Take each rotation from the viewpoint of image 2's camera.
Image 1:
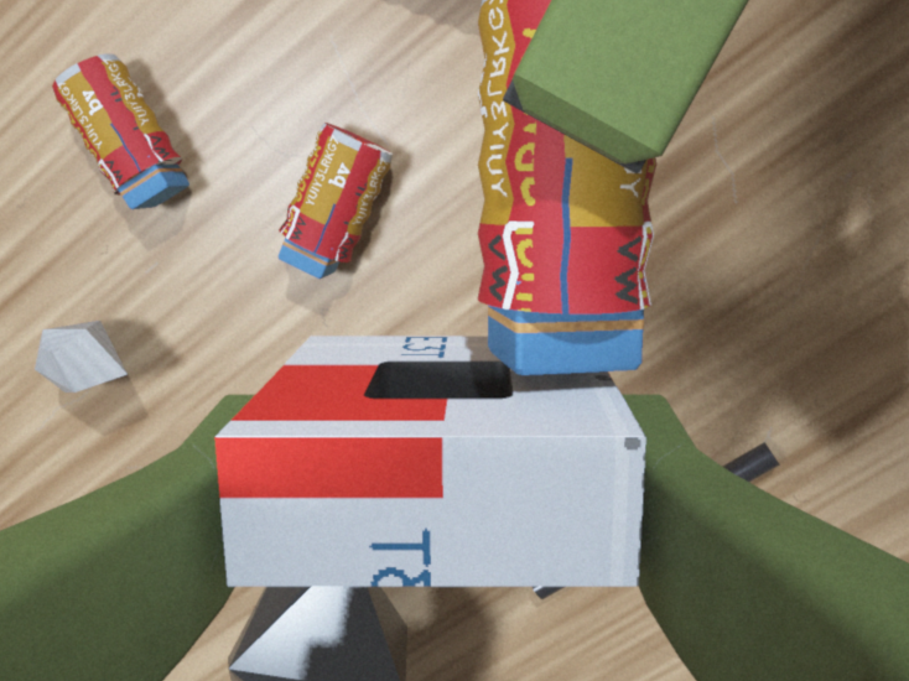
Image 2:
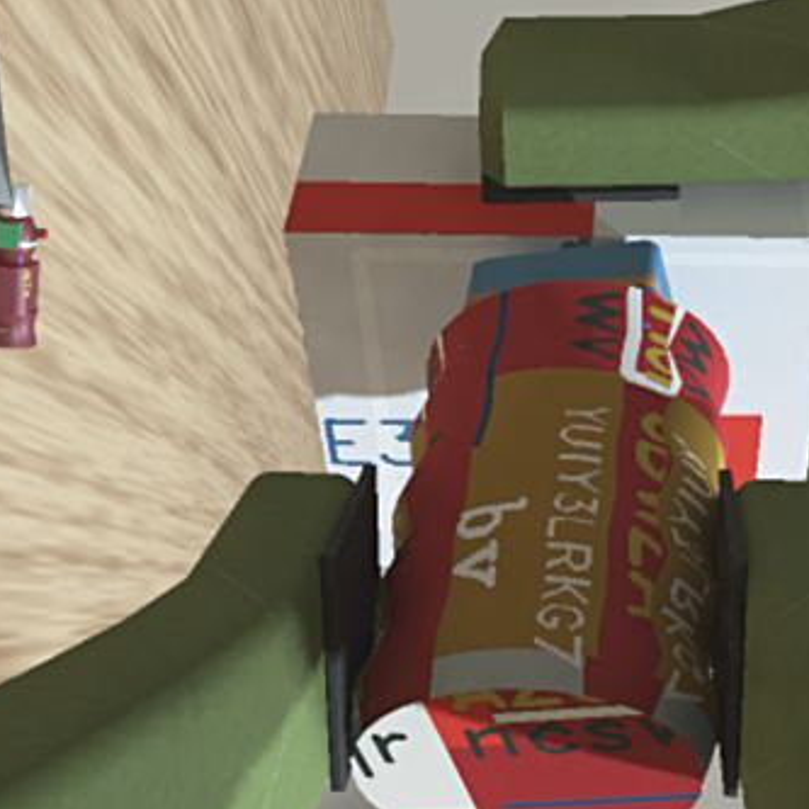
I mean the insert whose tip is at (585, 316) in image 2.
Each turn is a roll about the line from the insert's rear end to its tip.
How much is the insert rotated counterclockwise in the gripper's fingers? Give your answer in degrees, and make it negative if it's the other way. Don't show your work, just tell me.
+12.4
